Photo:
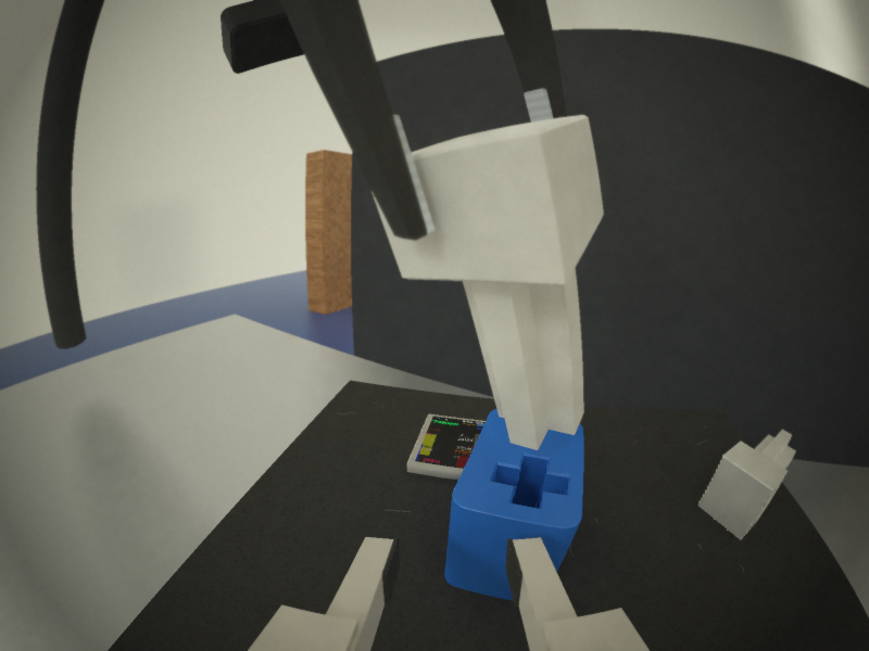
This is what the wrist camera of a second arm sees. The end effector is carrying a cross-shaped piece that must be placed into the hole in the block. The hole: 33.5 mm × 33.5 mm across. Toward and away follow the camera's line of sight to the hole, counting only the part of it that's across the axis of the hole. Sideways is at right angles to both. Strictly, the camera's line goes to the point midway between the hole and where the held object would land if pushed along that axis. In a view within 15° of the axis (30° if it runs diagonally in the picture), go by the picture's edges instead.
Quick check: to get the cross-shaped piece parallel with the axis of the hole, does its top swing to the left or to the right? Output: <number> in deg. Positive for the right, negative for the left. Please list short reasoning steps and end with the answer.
Tip at (541, 417)
50 mm back along its center line: (525, 313)
If it were straight, that would be at (560, 296)
The difference has a component of 30.3 px to the left
At about 2.93 px/mm, that's 30.3 / 2.93 = 10.3 mm
Its top leans asin(10.3 / 50) = 12° that way, so its tip points to the right
So: +12
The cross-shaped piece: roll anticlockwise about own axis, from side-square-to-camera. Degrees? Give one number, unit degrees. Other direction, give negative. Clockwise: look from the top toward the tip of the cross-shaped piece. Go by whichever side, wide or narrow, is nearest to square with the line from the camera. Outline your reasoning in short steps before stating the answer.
Across its tip, its midline runs from (507, 409) to (576, 425)
Square to the camera, that would run from (504, 422) to (577, 411)
So it's rolled about 28° clockwise
So: -28
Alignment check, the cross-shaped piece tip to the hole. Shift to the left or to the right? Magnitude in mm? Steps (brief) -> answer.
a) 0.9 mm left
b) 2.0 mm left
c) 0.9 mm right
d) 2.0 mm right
Tip at (541, 417), hole at (532, 478)
Gap along the axis ≈ 31.0 mm
Pushed straight in, it lands at (528, 473)
Its miss has a component of 4.4 px to the left
Scale that way ≈ 2.21 px/mm
Offset = 4.4 / 2.21 = 2.0 mm
So: d
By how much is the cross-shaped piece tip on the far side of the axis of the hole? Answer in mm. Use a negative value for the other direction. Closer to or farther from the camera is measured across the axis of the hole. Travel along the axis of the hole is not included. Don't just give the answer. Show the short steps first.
Tip at (541, 417), hole at (532, 478)
Gap along the axis ≈ 31.0 mm
Pushed straight in, it lands at (528, 473)
Its miss has a component of 3.9 px further from the camera
Scale that way ≈ 1.45 px/mm
Offset = 3.9 / 1.45 = 2.7 mm
So: +2.7
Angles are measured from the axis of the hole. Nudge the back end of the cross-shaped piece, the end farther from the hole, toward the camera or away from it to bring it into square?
Away from it
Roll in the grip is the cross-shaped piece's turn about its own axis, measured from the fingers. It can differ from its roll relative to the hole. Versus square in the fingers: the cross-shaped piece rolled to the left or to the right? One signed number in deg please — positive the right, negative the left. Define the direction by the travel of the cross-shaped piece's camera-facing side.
+18
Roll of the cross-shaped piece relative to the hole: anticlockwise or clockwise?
Clockwise
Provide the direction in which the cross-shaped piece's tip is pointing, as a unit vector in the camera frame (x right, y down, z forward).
[0.28, 0.83, 0.47]
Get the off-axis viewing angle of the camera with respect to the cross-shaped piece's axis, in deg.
41°
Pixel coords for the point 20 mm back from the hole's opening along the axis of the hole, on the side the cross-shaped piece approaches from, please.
(540, 443)
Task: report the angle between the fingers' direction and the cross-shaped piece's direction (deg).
0°
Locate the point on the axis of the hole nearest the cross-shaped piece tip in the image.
(545, 421)
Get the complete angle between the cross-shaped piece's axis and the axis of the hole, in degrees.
22°
